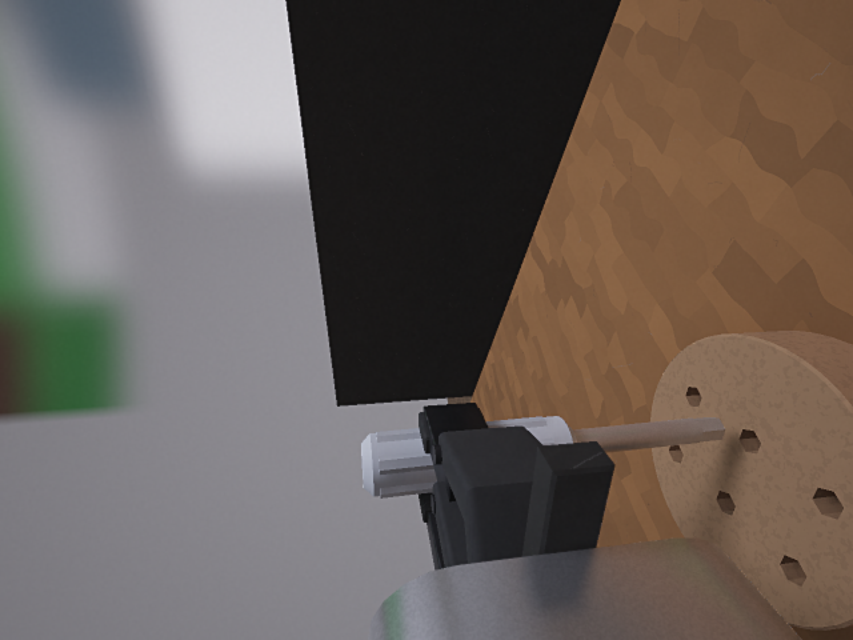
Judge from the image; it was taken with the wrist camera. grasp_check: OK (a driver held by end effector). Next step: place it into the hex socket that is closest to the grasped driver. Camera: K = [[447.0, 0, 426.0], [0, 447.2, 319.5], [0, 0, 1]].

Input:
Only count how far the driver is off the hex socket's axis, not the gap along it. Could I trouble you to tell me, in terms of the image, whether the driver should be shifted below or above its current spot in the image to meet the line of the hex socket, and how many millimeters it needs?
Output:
Below, 6.0 mm
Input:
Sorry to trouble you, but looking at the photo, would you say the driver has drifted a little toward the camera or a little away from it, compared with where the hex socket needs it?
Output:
away
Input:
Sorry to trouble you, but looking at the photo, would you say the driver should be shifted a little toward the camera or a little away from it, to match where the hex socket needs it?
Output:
toward
